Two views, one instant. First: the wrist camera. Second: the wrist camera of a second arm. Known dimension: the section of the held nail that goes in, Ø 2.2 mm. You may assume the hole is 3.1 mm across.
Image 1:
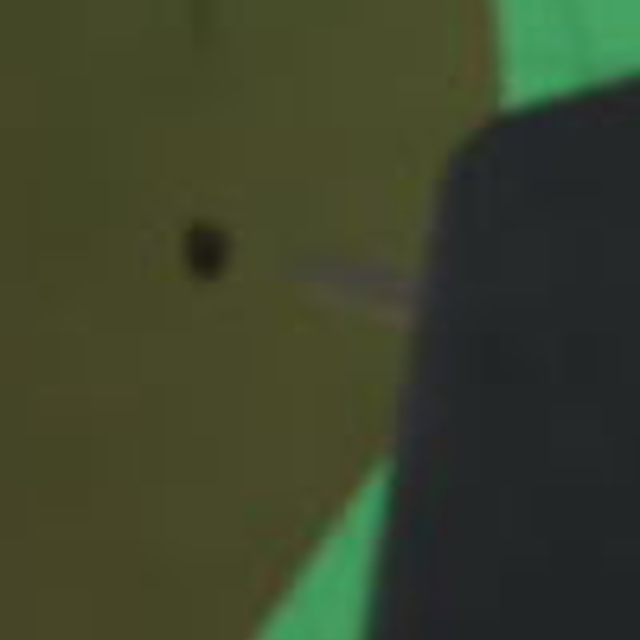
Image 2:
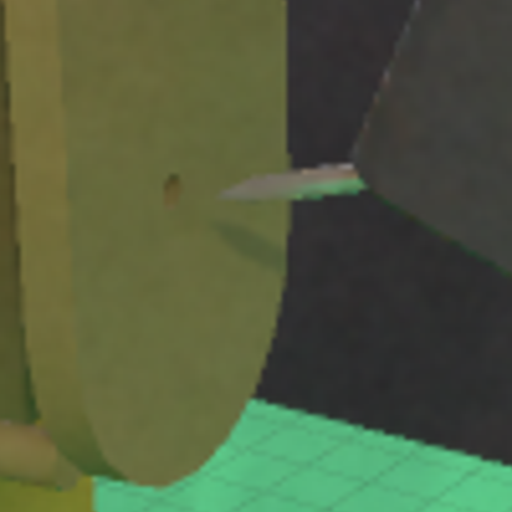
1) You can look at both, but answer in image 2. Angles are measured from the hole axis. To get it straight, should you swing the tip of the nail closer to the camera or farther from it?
closer

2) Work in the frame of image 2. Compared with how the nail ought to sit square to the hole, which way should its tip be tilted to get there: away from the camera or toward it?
Toward it

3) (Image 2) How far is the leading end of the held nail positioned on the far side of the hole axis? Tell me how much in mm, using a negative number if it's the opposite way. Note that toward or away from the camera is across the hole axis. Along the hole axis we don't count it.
0

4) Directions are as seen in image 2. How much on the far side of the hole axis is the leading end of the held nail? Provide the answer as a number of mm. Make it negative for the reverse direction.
0
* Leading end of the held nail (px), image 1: (285, 259)
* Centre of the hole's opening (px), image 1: (206, 247)
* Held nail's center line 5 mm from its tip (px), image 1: (360, 280)
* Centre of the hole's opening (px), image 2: (172, 192)
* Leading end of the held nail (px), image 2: (218, 195)
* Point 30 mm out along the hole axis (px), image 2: (508, 238)
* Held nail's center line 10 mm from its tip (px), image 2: (324, 181)
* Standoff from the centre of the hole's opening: 5 mm
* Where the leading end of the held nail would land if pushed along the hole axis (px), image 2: (170, 189)
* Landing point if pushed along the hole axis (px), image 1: (204, 256)

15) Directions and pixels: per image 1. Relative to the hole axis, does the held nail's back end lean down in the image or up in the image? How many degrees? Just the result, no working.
9° down
